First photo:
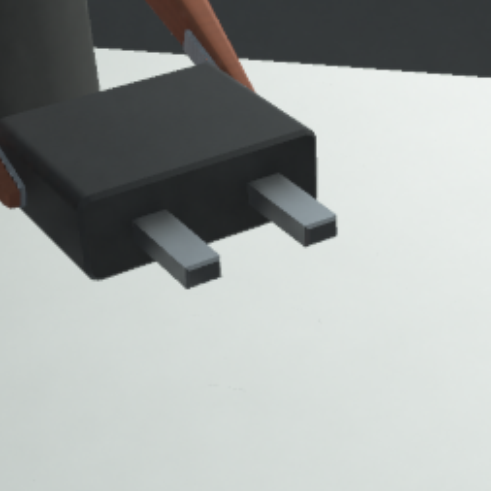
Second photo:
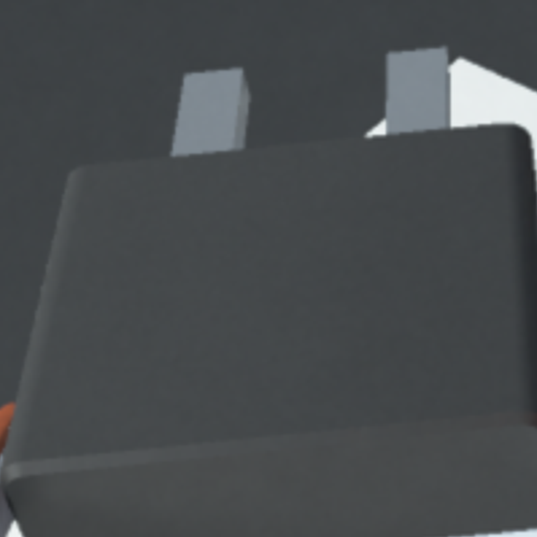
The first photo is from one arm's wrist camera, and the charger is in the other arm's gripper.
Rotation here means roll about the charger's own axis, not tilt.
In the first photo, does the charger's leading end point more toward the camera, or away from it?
toward
